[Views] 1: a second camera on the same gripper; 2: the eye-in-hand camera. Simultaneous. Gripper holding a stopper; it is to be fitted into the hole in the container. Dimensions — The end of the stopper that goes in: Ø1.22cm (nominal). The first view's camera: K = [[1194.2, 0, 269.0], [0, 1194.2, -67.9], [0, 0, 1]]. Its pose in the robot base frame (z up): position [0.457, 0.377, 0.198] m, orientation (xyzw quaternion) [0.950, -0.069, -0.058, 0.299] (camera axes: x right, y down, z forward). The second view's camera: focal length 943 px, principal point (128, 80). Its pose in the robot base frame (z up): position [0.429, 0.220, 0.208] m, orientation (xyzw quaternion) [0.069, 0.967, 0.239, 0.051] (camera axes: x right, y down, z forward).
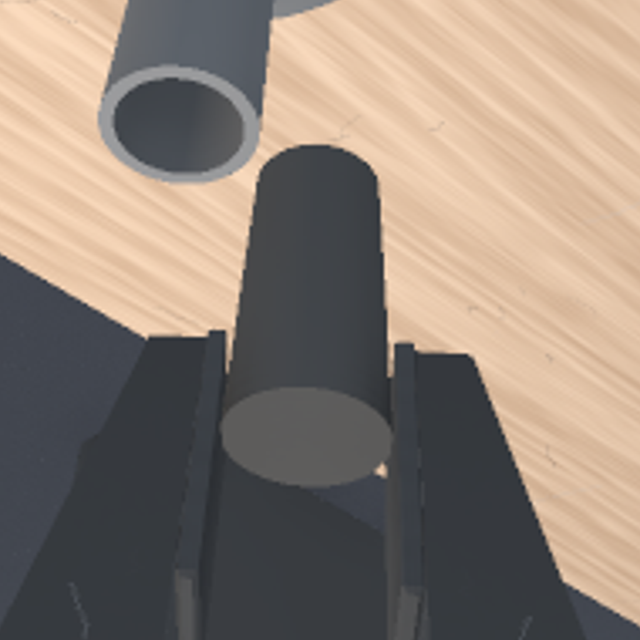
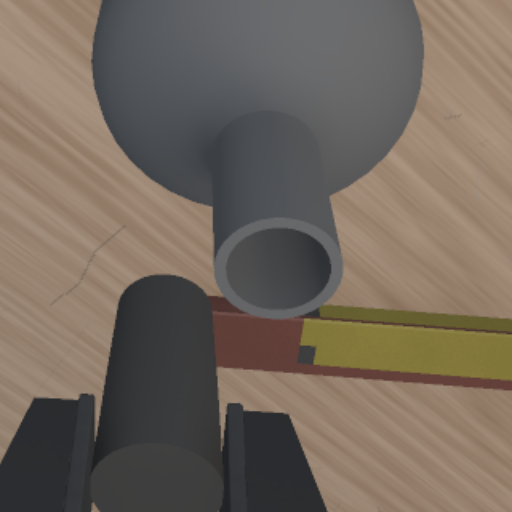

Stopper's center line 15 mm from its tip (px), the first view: (311, 326)
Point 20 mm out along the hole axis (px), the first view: (147, 295)
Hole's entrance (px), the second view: (278, 269)

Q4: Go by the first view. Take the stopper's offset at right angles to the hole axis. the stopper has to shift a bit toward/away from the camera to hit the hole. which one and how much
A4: away, 2 mm

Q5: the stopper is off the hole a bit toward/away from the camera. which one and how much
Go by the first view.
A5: toward, 2 mm
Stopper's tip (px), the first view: (317, 187)
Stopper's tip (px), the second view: (164, 311)
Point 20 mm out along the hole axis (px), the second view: (292, 392)
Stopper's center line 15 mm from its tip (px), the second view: (160, 409)
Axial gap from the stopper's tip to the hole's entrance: 8 mm
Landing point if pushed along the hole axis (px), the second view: (166, 269)
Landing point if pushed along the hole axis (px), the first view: (320, 128)
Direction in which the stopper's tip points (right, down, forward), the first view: [0.07, -0.58, 0.81]
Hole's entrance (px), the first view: (178, 127)
